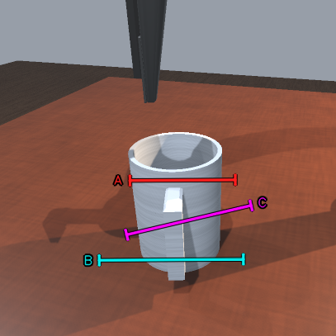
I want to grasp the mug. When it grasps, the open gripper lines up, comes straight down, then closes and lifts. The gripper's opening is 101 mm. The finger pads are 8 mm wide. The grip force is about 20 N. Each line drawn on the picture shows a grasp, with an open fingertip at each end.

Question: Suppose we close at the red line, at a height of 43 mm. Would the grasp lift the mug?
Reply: No.
